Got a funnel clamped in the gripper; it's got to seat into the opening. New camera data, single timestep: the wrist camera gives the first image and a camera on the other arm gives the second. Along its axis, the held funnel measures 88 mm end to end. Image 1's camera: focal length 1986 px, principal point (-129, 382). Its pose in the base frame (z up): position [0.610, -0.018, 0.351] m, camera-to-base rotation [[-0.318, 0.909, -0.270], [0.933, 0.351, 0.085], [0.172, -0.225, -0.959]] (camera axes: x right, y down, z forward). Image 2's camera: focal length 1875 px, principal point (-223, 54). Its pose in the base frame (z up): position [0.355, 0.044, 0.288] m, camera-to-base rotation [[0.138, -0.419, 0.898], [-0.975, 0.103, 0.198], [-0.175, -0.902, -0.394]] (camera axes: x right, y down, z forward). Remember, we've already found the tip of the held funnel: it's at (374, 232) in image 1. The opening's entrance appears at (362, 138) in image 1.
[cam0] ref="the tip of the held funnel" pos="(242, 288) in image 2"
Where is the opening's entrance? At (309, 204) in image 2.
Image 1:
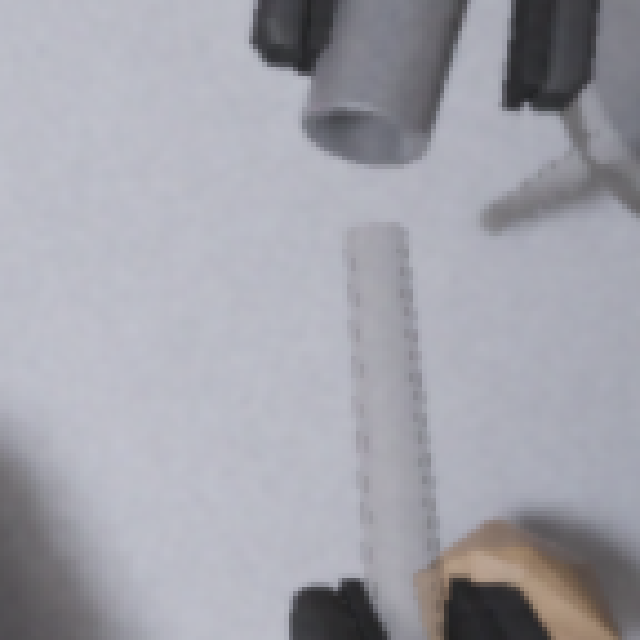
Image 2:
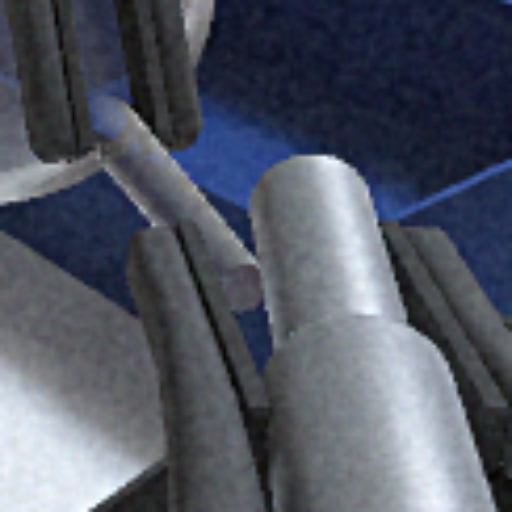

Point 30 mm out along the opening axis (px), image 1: (274, 440)
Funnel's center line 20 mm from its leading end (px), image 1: (391, 433)
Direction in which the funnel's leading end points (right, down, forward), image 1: [-0.01, -0.97, 0.26]
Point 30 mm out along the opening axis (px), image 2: (279, 79)
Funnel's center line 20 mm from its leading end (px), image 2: (169, 200)
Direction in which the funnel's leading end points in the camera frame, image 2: [0.20, 0.39, -0.90]
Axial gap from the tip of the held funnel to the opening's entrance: 3 mm
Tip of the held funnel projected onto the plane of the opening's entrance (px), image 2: (245, 303)
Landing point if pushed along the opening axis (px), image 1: (382, 203)

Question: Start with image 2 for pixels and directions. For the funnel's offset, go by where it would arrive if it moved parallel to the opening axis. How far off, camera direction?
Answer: 10 mm too far from the camera.

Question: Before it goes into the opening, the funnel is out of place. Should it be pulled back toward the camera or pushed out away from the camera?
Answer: Pulled back

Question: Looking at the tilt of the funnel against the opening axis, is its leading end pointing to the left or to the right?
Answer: Right

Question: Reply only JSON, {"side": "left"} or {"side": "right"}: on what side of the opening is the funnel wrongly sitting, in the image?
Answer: {"side": "left"}

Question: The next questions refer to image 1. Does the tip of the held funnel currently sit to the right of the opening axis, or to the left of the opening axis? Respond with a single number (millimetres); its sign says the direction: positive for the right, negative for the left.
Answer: +3

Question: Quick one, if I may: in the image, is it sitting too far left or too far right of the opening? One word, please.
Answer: right
